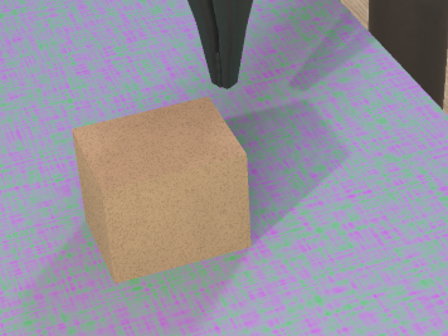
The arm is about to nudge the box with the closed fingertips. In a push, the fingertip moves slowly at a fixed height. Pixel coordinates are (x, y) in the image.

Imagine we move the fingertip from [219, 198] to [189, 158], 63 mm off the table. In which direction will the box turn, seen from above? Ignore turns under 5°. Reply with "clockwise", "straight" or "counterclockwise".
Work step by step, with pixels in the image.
In the image, it goes mostly up.
The center of mass is at [162, 188]. Projected to the push's height, it's at [159, 159].
The push's line passes right of the center of mass.
Pushing up, right of the center of mass, turns it counterclockwise.
Answer: counterclockwise
